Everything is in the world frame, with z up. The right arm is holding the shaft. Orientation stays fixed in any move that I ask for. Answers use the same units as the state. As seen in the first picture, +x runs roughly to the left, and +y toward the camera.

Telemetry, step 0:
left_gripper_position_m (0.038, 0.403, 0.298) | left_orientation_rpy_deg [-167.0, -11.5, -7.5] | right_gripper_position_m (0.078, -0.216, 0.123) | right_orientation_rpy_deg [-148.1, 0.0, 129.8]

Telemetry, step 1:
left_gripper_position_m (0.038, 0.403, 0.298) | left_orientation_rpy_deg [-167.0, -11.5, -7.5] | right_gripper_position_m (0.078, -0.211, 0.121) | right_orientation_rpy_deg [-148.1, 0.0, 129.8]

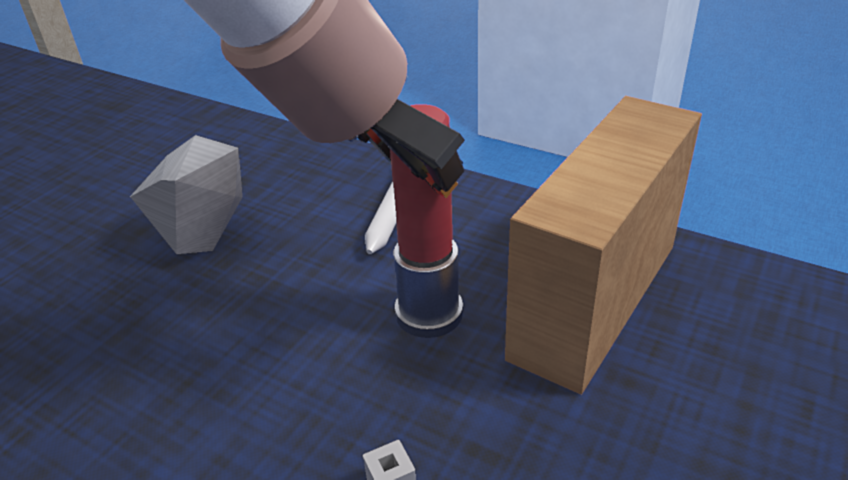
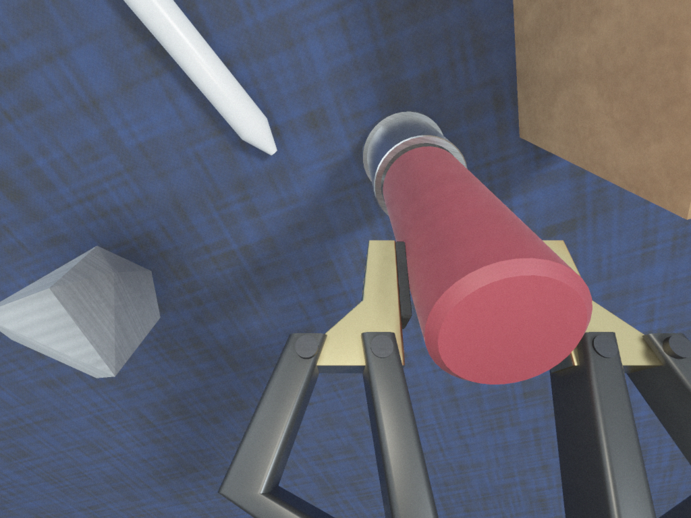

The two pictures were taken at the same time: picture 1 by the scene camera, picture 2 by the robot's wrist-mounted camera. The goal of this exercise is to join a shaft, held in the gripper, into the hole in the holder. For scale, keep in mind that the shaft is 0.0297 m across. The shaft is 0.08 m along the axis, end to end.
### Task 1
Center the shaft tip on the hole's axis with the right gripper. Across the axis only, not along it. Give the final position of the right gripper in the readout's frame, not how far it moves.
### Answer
(0.078, -0.211, 0.121)
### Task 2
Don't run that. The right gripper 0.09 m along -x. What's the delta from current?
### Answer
(-0.090, 0.000, 0.000)
